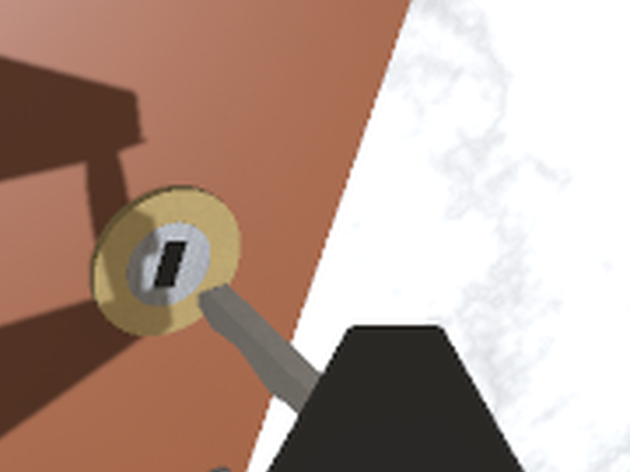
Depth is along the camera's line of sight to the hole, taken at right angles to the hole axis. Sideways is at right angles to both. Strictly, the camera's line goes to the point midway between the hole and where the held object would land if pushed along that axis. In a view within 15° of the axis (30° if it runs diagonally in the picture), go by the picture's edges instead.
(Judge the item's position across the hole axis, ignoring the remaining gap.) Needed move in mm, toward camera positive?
-3.7 mm
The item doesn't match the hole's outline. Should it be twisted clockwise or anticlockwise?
clockwise
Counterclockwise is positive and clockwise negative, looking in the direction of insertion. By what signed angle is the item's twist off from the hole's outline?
+25°
